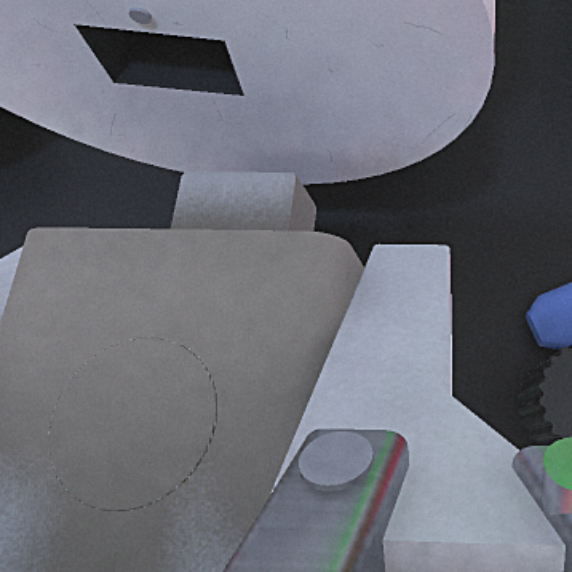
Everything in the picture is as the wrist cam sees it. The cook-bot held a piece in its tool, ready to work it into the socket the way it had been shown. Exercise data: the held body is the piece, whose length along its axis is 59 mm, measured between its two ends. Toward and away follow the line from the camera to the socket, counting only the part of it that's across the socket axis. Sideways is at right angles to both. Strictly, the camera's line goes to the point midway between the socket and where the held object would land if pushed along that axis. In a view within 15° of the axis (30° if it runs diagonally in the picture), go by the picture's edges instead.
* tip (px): (253, 187)
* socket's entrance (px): (166, 63)
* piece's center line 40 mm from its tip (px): (196, 530)
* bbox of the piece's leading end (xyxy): [186, 171, 314, 202]
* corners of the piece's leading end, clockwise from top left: (186, 171), (294, 172), (314, 202), (216, 201)
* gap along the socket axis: 9 mm
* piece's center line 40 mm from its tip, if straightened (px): (196, 530)
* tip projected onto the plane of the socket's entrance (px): (263, 129)
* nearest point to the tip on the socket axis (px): (149, 130)
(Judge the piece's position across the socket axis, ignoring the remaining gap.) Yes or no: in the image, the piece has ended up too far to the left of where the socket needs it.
No
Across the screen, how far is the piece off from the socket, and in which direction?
12 mm to the right
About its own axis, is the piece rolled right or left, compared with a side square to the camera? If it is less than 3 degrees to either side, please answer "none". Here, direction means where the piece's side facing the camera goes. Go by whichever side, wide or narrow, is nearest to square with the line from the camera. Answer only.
left
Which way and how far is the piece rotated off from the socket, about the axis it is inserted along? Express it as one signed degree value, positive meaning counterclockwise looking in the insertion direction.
+10°
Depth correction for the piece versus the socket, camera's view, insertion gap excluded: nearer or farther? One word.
nearer
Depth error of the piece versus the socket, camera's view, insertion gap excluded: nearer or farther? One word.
farther
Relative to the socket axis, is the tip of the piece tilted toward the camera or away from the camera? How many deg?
0 degrees
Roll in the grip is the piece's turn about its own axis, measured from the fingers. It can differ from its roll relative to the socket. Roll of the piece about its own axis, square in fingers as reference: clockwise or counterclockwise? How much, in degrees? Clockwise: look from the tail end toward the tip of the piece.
0 degrees
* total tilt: 0 degrees
